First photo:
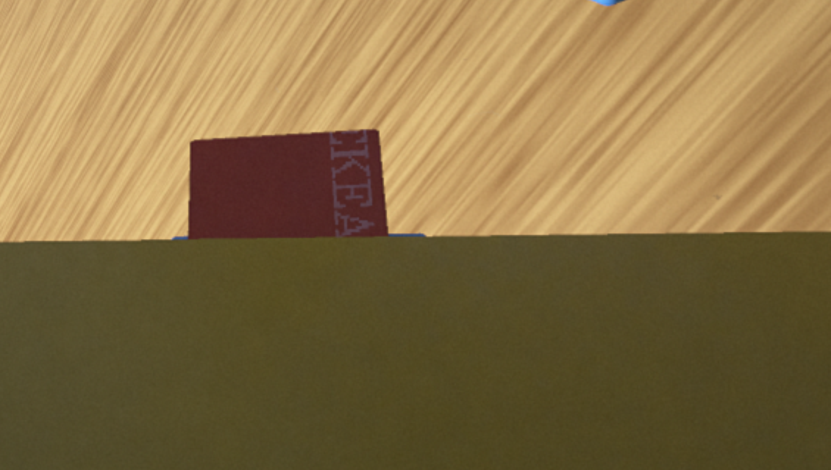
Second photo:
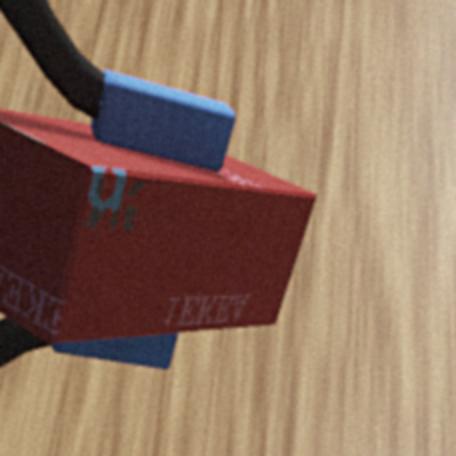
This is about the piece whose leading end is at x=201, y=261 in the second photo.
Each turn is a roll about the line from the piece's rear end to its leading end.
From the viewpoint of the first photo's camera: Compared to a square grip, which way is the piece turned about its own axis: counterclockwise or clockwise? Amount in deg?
Counterclockwise, 3.3°

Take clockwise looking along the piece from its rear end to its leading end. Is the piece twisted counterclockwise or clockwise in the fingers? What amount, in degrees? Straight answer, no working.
Counterclockwise, 3.3°

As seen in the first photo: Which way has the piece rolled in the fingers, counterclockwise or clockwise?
Counterclockwise
